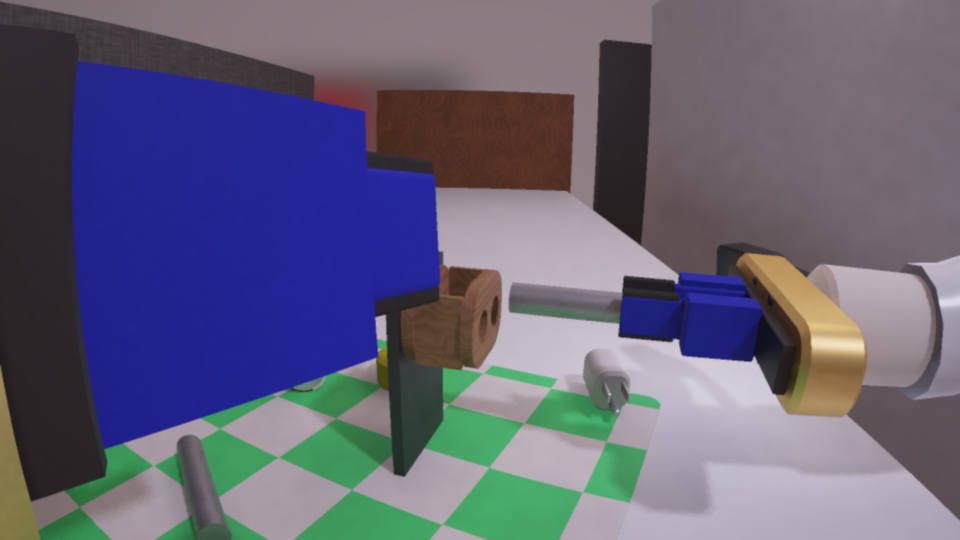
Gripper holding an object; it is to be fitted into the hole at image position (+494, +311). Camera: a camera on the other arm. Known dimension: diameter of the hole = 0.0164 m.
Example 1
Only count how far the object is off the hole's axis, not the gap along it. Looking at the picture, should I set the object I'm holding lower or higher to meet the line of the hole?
lower
